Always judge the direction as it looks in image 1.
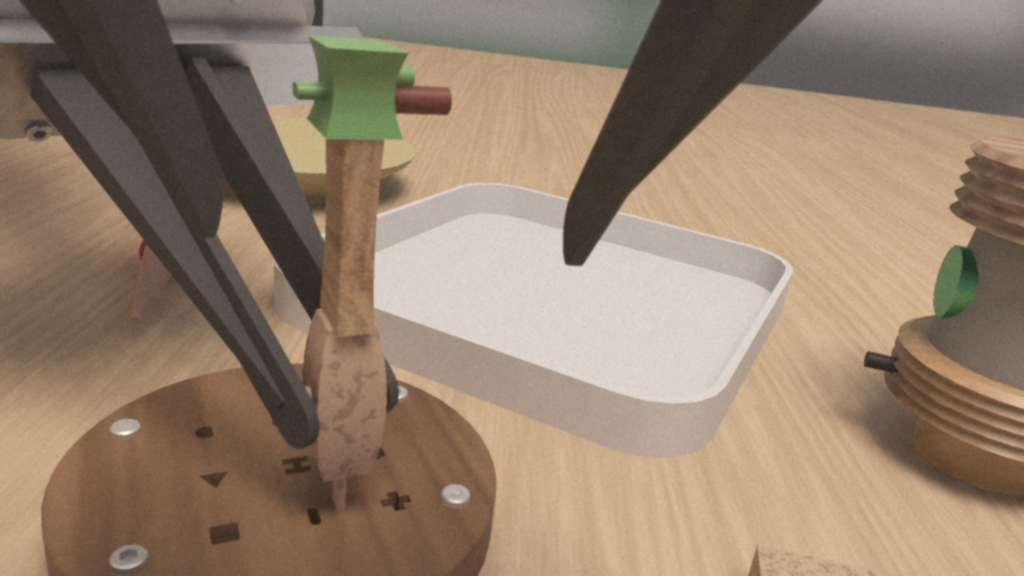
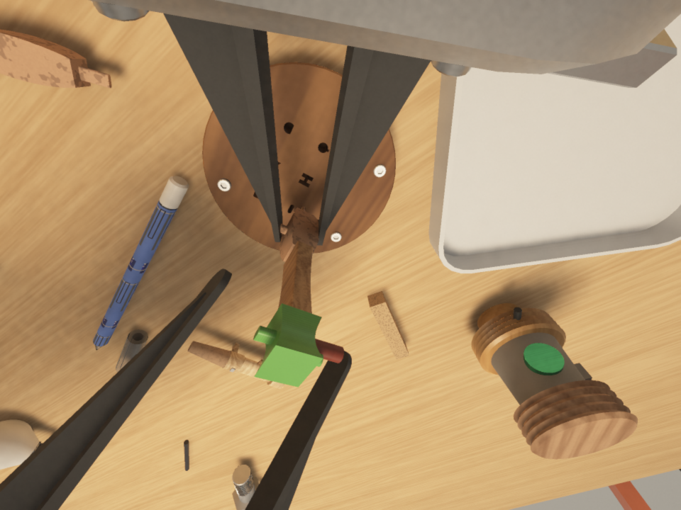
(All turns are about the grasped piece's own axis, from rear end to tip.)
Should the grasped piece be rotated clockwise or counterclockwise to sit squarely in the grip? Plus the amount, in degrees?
23° counterclockwise
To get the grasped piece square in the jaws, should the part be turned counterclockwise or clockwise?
Counterclockwise
